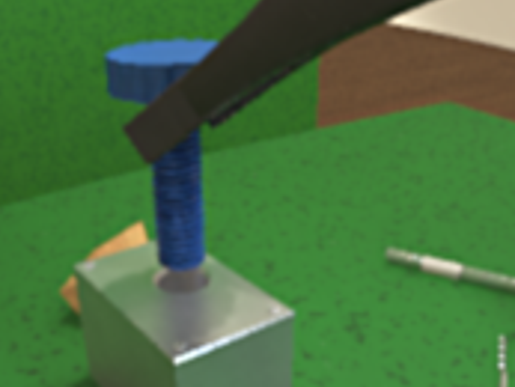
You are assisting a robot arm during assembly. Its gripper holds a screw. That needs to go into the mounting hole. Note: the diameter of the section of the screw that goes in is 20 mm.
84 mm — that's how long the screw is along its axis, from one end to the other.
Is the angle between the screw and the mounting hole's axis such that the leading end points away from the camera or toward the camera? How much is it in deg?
toward, 0.3°

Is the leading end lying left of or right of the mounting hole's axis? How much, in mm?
left, 0.1 mm

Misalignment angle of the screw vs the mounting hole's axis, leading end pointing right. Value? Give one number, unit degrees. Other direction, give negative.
0.1

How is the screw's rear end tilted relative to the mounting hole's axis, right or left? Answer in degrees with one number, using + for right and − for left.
-0.1

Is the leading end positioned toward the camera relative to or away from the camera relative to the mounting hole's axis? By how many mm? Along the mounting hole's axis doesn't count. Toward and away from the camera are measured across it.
Hard to tell from this view: somewhere between 7.0 mm toward and 4.0 mm away. A closer look or another angle would help.
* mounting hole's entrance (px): (182, 278)
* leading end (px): (181, 260)
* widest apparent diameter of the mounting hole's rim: 51 px
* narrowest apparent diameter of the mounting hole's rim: 25 px
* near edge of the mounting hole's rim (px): (183, 291)
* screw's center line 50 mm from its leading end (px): (175, 140)
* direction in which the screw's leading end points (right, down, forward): [-0.01, 0.89, 0.46]
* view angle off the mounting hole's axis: 60.6°
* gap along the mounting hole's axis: 8.5 mm
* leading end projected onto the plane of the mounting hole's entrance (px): (182, 278)
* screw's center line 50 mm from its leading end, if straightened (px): (175, 141)
